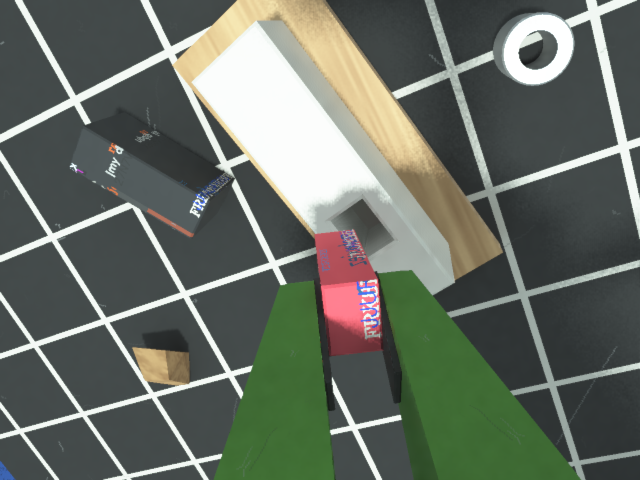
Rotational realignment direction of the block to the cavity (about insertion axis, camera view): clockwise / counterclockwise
counterclockwise
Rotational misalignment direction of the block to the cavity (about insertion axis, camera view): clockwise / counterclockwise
clockwise
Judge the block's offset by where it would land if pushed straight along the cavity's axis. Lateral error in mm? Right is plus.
-5.2 mm
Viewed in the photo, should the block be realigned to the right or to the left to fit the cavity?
Right
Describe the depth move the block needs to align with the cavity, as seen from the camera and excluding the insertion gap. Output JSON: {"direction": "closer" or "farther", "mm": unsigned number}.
{"direction": "closer", "mm": 5.1}
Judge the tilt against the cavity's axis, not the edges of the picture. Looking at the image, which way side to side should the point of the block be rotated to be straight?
Right
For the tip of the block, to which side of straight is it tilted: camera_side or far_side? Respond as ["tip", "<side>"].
["tip", "far_side"]
